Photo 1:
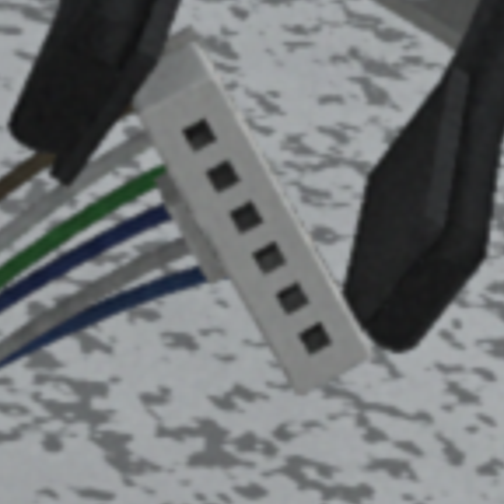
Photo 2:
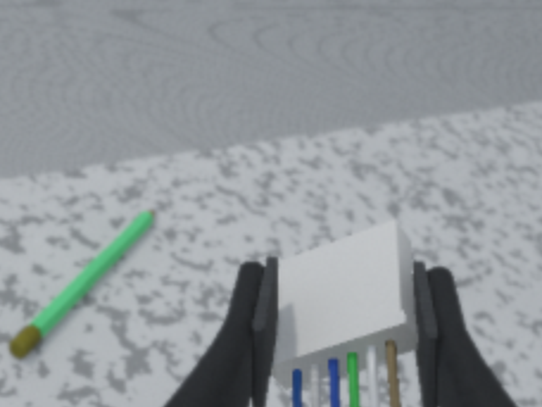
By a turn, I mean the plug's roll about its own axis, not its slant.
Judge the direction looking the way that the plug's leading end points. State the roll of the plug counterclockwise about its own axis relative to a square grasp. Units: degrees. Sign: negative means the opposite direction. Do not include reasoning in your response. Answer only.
30

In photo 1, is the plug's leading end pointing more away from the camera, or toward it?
Toward

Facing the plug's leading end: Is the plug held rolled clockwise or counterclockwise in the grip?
Clockwise

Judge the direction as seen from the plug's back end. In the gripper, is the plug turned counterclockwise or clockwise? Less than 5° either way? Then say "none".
Counterclockwise
